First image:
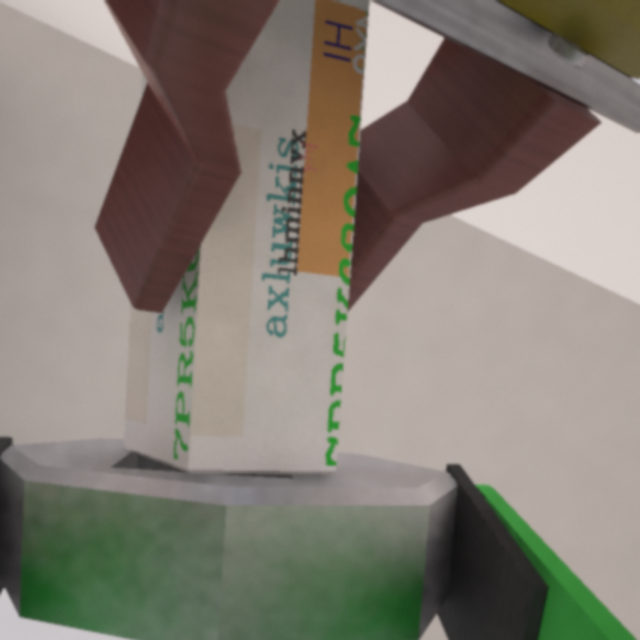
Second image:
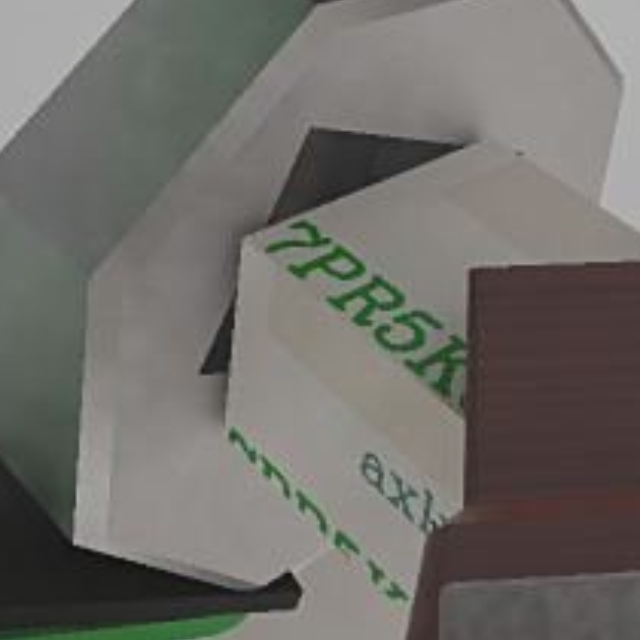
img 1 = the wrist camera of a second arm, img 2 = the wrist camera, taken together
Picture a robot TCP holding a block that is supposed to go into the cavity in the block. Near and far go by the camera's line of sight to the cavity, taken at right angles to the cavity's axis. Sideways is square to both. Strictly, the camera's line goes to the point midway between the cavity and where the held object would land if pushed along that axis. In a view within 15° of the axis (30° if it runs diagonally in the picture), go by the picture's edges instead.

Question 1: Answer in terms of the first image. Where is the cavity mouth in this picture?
[205, 460]

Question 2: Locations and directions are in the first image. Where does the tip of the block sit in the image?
[221, 461]

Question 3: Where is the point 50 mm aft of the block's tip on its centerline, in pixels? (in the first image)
[242, 109]

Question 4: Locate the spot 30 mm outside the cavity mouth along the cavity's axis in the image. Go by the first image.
[217, 254]

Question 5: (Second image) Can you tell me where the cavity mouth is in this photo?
[377, 252]

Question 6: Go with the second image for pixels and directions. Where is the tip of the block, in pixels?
[362, 275]

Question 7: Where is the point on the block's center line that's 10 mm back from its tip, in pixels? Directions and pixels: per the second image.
[433, 330]

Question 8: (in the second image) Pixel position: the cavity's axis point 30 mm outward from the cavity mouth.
[612, 432]

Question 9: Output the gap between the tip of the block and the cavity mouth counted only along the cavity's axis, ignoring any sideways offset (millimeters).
0.2 mm

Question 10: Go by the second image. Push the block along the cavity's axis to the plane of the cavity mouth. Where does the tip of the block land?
[361, 274]

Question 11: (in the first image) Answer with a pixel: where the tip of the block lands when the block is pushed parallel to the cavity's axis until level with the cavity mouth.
[221, 462]

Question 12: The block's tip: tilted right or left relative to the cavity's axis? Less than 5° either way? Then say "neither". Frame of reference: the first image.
neither

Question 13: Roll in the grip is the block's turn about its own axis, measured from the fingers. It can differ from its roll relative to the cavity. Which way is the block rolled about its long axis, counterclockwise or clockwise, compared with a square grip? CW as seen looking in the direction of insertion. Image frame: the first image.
Clockwise

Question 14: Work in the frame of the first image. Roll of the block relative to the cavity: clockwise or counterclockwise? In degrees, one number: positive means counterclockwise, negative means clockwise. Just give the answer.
+23.4

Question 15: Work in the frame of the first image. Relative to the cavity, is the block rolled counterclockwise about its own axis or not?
Yes

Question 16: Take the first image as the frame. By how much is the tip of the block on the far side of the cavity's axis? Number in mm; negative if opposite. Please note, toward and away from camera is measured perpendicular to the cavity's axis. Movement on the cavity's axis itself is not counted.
-0.9

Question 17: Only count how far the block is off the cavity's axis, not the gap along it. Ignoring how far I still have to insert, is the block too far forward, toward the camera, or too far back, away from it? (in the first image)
It's too far forward.

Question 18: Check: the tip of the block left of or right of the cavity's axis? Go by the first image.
Right

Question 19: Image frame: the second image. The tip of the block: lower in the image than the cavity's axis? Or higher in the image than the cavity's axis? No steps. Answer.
Lower

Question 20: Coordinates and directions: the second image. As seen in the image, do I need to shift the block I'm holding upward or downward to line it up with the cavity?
upward
